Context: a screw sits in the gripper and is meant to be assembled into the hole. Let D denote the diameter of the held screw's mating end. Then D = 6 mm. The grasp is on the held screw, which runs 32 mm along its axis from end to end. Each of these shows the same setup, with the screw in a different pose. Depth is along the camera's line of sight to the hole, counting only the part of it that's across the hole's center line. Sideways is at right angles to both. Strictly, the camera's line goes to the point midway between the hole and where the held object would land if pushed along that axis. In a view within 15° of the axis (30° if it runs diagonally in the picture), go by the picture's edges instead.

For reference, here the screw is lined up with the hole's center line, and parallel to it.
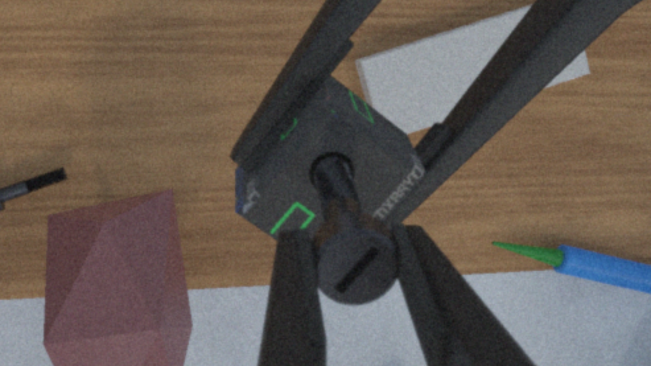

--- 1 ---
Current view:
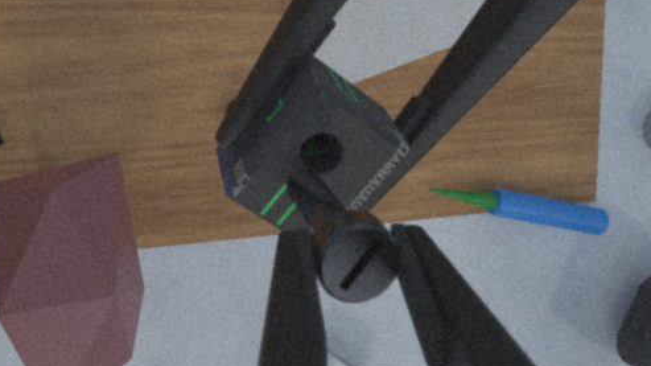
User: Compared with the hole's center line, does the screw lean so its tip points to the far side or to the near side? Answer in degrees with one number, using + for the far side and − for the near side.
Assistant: +6
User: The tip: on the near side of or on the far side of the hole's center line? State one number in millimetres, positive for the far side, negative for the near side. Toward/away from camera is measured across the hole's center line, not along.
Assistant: +2
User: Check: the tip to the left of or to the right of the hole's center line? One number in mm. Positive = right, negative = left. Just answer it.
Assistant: -5
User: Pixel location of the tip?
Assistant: [303, 183]
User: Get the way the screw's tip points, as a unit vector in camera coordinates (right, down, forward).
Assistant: [-0.23, -0.33, 0.91]

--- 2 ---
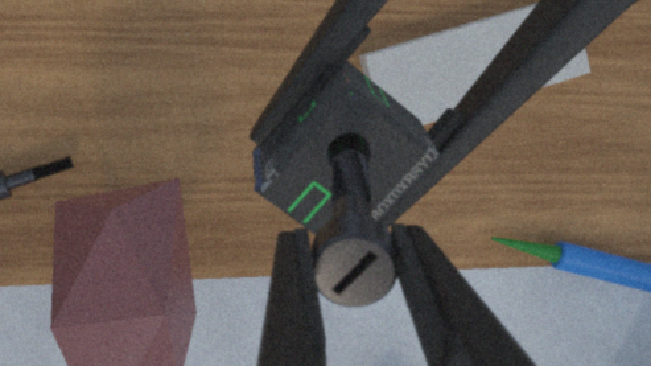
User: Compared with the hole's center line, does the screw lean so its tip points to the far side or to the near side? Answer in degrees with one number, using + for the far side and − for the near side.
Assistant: -1
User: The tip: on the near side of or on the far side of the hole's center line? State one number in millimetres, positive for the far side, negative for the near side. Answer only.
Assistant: 0
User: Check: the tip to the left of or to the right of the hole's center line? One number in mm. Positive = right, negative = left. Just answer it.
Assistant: 0
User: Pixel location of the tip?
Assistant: [350, 165]
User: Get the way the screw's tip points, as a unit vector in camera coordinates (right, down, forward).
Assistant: [0.03, -0.45, 0.89]

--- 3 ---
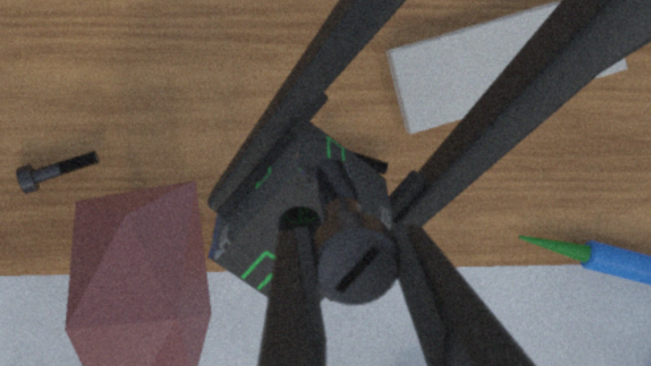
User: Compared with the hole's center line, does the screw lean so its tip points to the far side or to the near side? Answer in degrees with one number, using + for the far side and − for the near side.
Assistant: +3
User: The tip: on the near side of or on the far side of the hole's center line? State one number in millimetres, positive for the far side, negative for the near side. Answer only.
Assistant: -10
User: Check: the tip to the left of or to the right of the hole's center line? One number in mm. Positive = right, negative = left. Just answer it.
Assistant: +5
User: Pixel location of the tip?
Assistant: [332, 173]
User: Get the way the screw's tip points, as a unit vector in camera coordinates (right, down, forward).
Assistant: [-0.07, -0.40, 0.91]

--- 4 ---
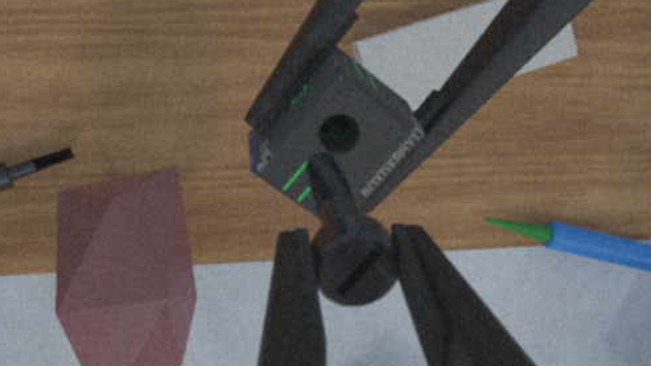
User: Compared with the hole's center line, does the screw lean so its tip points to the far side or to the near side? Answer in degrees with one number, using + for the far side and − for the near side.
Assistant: -3
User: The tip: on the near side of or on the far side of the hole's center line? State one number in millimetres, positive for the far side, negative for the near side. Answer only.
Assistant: -1
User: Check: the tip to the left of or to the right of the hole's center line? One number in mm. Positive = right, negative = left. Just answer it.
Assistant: -4
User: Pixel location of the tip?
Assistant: [323, 167]
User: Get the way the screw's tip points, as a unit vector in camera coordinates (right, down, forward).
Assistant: [-0.12, -0.44, 0.89]

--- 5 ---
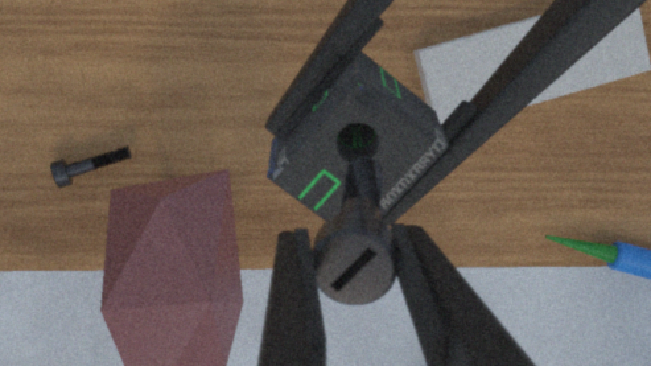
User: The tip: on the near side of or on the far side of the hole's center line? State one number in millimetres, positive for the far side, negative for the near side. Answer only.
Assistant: +1
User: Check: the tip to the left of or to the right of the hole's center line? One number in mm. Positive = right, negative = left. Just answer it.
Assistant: +1
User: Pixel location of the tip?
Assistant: [364, 172]
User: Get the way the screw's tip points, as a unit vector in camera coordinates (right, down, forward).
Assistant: [0.11, -0.41, 0.91]

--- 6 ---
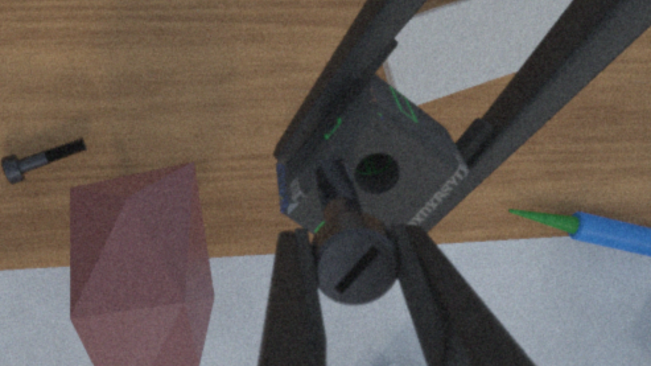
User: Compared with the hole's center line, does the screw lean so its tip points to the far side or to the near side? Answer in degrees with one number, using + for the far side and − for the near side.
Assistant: +3
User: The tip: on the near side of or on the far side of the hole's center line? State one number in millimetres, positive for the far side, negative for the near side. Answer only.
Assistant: -2
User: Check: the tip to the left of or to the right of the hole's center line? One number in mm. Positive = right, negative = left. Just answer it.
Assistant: -7
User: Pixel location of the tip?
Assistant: [332, 173]
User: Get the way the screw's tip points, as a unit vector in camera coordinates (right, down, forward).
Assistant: [-0.07, -0.40, 0.91]

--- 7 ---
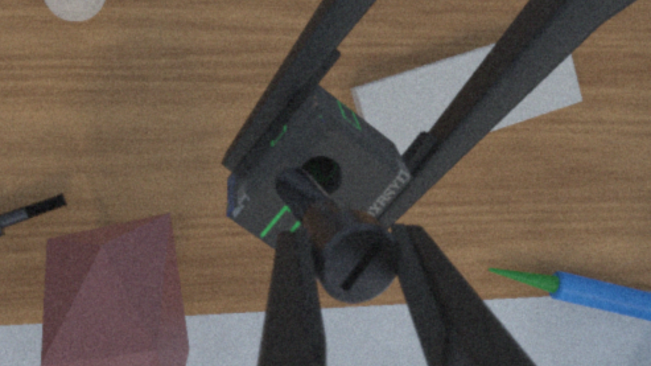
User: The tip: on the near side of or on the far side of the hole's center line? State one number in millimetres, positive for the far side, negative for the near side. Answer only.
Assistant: -2
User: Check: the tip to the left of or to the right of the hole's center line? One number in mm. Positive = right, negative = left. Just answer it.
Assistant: -5
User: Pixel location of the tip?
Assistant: [291, 182]
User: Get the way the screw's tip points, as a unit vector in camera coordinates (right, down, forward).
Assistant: [-0.29, -0.34, 0.89]
